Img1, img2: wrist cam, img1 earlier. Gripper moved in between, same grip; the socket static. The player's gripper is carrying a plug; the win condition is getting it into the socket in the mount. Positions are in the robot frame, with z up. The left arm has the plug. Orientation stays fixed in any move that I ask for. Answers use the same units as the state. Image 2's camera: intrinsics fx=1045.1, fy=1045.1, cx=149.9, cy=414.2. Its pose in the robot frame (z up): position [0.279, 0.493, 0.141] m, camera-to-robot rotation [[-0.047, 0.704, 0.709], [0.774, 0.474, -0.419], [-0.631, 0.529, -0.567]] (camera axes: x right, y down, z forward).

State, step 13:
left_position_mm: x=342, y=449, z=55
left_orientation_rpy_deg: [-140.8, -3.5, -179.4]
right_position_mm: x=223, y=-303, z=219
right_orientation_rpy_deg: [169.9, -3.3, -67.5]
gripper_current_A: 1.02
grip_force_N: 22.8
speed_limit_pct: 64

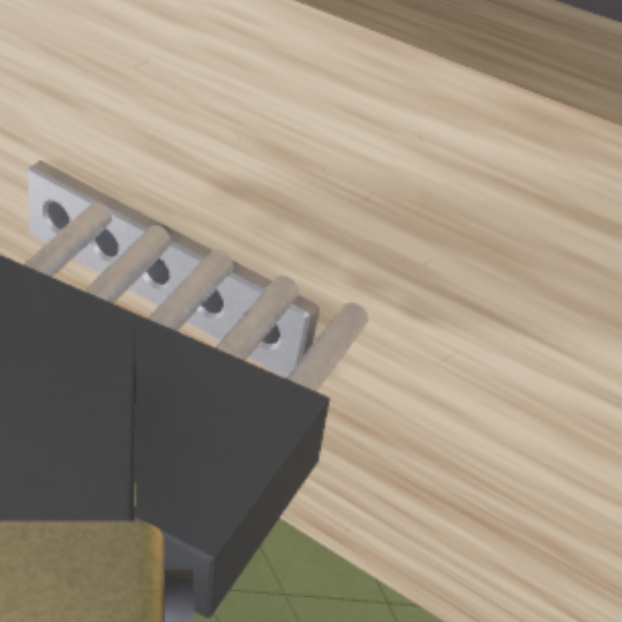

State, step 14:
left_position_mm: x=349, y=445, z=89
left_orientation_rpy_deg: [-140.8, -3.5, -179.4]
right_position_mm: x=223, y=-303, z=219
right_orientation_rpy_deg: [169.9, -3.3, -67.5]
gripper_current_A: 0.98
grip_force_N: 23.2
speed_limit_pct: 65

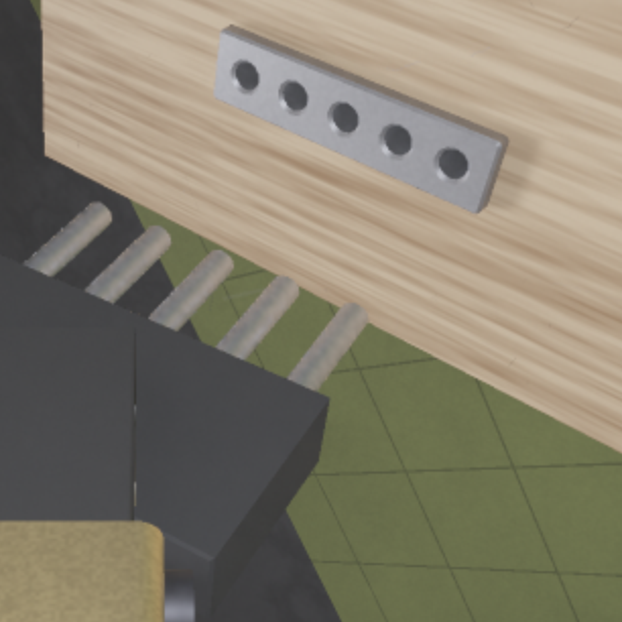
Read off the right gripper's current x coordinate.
223

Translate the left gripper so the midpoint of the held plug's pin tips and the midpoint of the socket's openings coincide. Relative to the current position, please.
x=0, y=-7, z=-36

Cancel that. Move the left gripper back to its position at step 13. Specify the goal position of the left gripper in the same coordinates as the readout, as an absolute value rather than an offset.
x=342, y=449, z=55
